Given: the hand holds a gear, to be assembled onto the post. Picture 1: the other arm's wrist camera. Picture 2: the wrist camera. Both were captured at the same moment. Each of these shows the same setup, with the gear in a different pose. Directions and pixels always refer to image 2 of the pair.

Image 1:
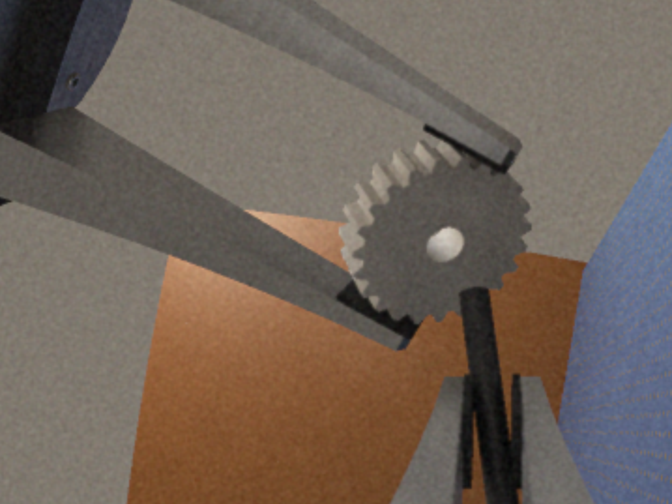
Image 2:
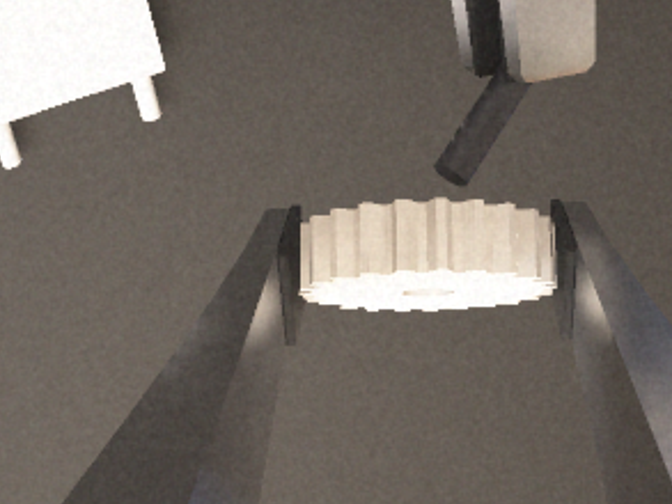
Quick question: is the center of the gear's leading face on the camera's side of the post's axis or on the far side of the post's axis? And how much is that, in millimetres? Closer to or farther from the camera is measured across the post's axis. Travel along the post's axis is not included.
camera's side, 5 mm

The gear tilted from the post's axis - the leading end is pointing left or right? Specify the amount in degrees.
left, 33 deg
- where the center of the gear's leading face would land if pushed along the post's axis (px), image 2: (462, 173)

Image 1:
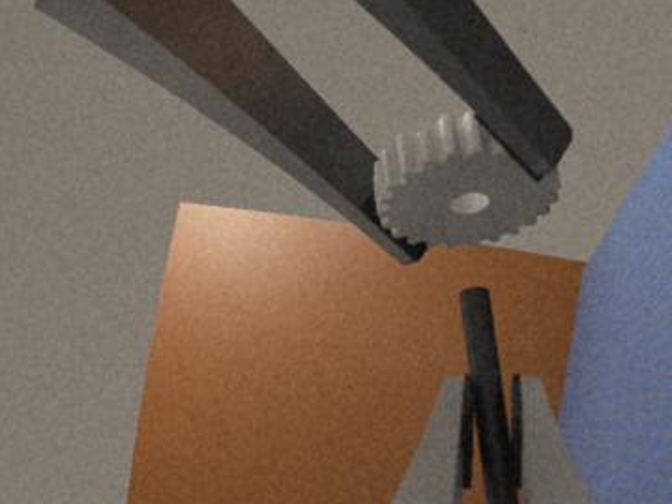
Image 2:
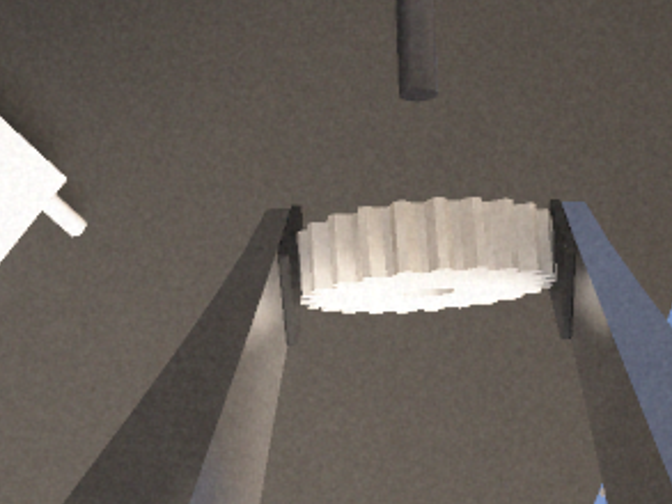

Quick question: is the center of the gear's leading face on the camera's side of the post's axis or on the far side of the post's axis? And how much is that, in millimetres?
far side, 2 mm

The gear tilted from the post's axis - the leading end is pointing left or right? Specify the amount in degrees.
left, 2 deg
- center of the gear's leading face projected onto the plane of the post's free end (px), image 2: (418, 99)

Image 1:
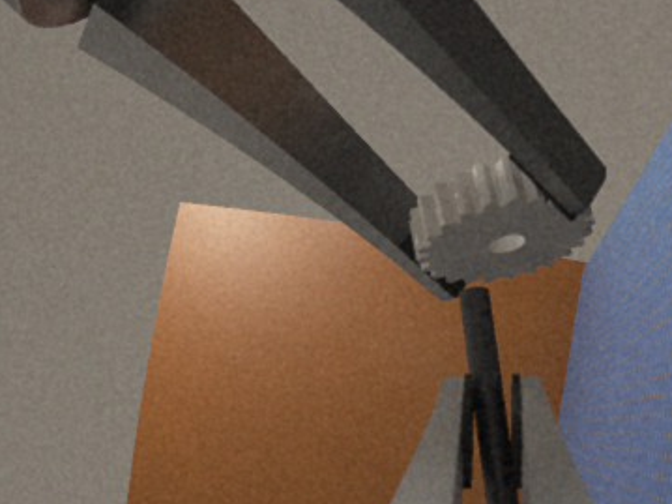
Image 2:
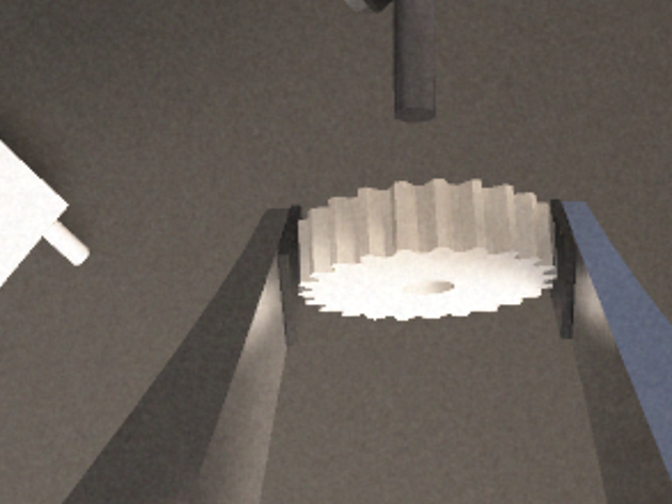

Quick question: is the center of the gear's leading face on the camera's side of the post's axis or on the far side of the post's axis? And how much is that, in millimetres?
far side, 12 mm

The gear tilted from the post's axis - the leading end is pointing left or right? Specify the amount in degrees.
left, 2 deg
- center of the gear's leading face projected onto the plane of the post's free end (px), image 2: (422, 142)
